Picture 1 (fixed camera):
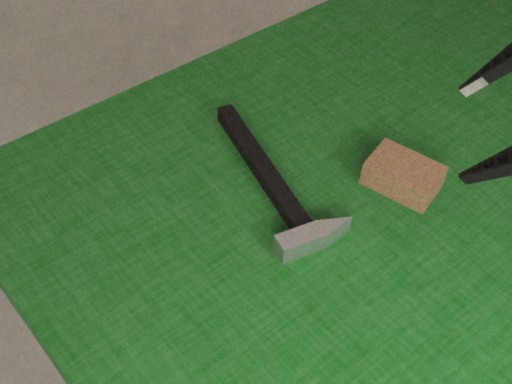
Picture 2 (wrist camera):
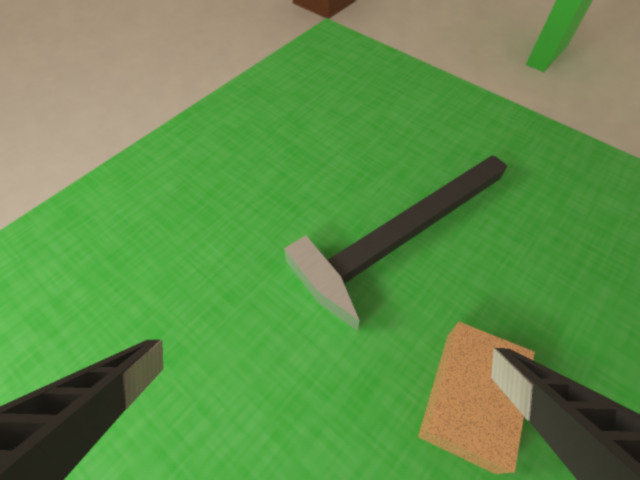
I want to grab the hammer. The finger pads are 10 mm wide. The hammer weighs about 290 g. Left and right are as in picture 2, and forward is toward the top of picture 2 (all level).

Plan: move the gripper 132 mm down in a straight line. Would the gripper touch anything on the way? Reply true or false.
false
